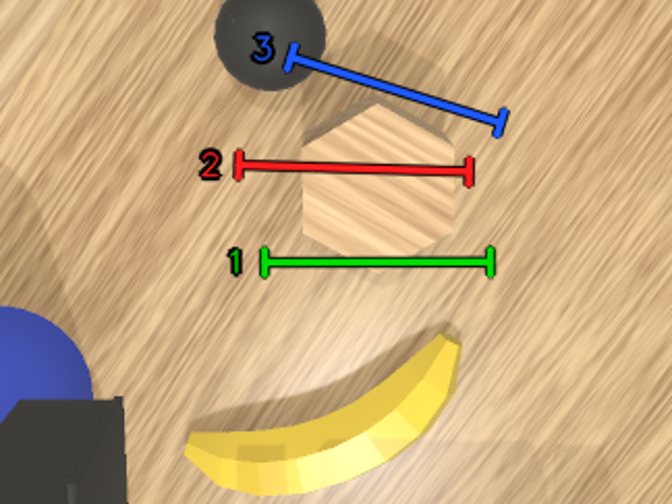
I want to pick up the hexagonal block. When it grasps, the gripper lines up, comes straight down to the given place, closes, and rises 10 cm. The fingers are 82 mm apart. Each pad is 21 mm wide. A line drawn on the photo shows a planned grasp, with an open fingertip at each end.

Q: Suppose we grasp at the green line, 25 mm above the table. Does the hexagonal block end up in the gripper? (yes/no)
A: no
